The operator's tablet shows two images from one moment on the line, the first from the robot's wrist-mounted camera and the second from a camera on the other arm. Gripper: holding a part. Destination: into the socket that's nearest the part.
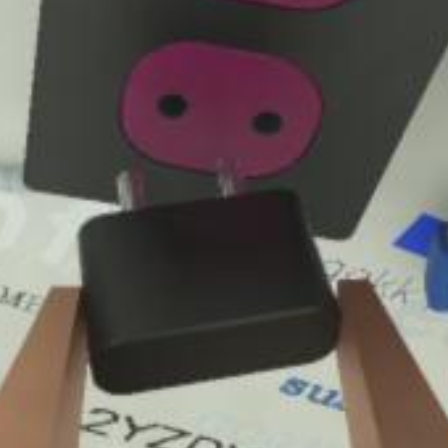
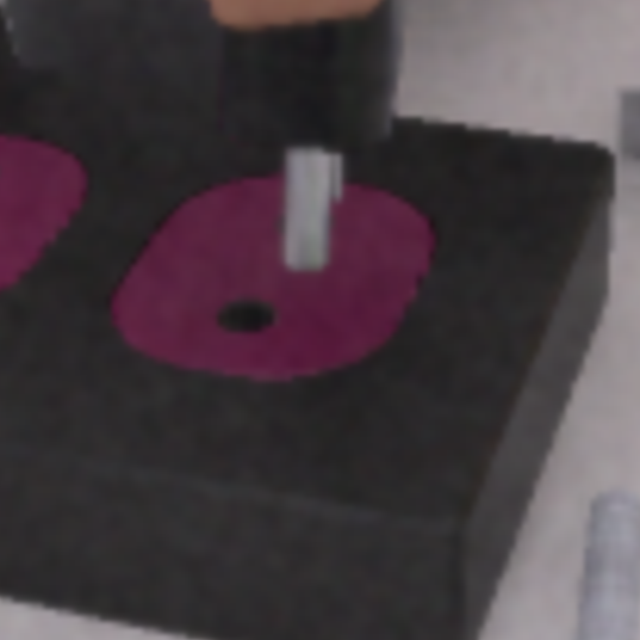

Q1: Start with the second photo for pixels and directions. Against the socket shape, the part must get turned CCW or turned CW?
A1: CW
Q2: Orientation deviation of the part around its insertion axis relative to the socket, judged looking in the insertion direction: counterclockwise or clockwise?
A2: counterclockwise
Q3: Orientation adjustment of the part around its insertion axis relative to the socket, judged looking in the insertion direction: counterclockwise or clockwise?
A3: clockwise
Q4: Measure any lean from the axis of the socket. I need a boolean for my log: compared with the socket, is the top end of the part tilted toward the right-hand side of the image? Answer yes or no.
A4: yes
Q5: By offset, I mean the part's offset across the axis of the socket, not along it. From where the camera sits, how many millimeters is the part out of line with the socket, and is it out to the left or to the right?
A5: 4.0 mm, to the right
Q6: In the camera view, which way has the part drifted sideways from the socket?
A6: To the right
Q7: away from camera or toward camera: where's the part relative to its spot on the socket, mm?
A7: toward camera, 8.7 mm
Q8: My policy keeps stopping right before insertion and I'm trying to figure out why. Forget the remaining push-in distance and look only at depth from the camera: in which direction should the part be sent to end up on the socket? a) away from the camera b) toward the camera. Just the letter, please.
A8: a
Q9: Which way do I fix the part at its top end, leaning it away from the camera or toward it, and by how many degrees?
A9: Toward the camera, 11°
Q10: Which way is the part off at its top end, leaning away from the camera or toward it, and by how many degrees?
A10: Away from the camera, 11°
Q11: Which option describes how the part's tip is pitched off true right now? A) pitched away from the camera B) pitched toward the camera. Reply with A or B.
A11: B
